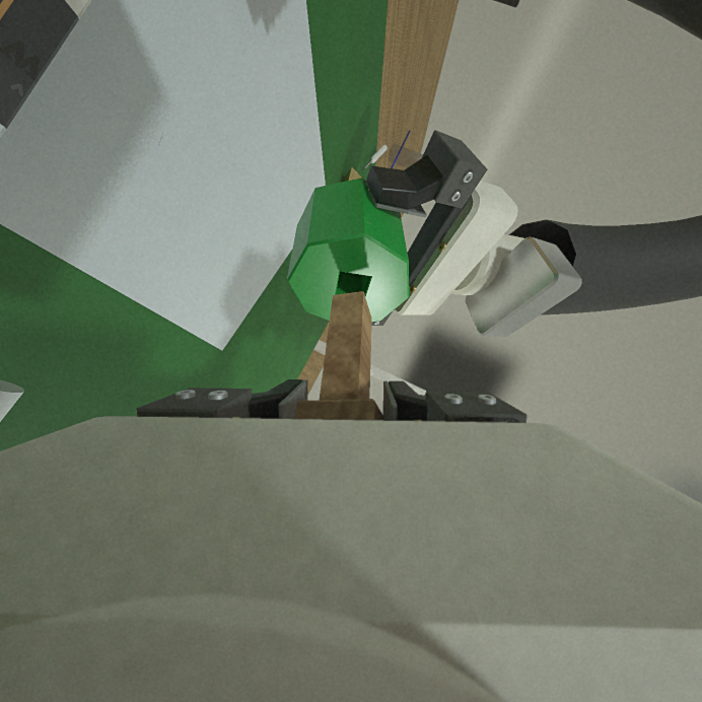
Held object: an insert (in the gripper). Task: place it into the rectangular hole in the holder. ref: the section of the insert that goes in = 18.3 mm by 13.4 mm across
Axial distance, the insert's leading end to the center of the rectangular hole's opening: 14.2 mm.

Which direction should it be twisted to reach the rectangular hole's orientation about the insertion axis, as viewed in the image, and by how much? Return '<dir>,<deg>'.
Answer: clockwise,25
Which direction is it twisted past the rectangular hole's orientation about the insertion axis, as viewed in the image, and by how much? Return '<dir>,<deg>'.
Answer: counterclockwise,25
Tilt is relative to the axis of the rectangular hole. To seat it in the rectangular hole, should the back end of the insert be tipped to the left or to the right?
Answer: right
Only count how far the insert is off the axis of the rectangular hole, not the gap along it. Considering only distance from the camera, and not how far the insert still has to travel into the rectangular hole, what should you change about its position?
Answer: Move it farther from the camera
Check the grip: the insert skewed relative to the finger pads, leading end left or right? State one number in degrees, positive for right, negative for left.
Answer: 1
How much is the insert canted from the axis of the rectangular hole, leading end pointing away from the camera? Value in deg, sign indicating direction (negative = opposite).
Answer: -1
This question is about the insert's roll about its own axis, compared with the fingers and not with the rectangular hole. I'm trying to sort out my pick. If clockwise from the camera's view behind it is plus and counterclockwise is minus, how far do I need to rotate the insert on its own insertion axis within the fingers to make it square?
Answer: 13°
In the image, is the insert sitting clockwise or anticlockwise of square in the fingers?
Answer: anticlockwise
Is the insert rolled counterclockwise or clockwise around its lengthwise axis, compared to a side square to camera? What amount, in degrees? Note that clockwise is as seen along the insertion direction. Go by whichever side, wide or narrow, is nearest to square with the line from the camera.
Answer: counterclockwise, 17 degrees
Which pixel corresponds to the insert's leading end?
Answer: (353, 305)
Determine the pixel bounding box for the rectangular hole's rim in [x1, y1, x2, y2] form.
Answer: [334, 272, 371, 304]
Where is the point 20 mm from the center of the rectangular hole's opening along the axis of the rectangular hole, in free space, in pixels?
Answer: (351, 322)
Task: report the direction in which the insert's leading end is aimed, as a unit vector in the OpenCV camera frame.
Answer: [0.04, -0.88, 0.48]
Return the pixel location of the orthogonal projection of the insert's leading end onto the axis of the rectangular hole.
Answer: (351, 312)
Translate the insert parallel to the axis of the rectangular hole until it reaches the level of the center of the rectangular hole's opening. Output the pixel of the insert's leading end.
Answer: (353, 282)
